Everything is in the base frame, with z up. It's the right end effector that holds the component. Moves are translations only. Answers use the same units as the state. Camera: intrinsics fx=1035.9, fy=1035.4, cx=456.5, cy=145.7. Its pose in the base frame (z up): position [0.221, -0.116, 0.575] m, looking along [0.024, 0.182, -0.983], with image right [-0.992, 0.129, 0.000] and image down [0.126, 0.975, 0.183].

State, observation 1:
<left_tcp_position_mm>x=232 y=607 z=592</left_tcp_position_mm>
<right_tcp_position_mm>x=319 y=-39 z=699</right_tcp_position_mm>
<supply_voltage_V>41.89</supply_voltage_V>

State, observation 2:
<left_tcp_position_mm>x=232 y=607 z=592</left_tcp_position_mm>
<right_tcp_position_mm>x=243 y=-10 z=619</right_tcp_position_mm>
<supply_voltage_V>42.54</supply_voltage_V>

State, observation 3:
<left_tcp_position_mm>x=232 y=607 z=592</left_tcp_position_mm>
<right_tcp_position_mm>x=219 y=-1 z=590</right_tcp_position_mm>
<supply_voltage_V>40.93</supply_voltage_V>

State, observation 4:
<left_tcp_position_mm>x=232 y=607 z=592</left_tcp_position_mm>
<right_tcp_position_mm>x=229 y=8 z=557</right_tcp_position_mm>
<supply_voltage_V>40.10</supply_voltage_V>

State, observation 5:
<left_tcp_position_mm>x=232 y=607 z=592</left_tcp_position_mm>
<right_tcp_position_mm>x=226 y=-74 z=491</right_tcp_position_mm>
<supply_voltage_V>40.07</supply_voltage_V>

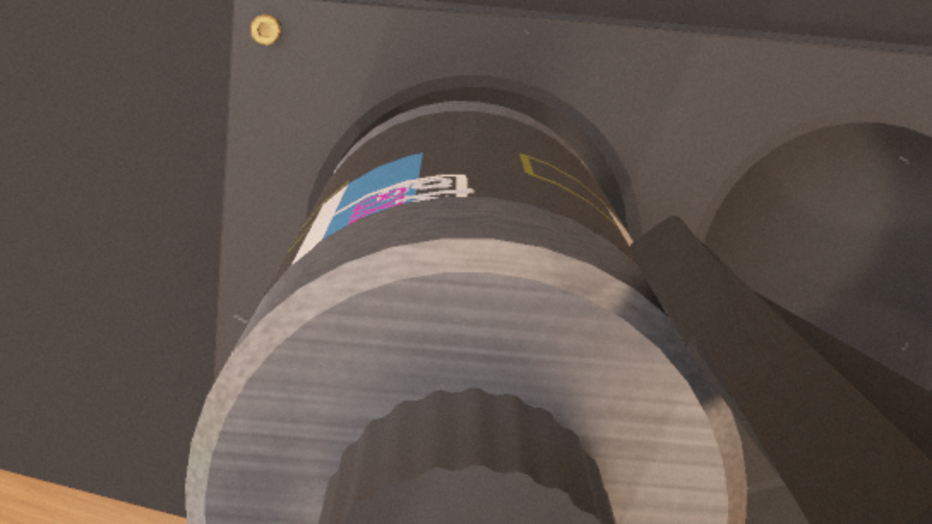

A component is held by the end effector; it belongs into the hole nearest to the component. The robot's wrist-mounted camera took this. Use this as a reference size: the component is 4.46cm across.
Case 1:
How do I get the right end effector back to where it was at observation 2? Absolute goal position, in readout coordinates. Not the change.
x=243 y=-10 z=619
